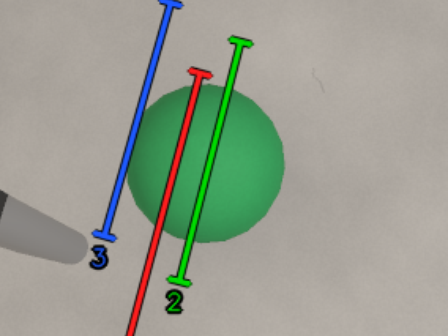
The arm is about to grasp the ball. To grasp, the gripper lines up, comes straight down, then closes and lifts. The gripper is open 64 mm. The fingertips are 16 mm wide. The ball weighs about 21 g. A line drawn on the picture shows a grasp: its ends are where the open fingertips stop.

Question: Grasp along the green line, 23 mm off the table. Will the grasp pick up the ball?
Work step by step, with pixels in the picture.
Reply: Open fingertips: [179, 281] and [240, 41]
Way in: clear.
The fingers overlap it by 17 mm from their tips.
Width at the pads: 38 mm
Once gripped, the pads press on it about 10° from head-on.
Weight: about 21 g
Center of mass: [205, 164], 1 mm horizontally from the middle of where it's gripped
The pads can hold that.
Answer: Yes
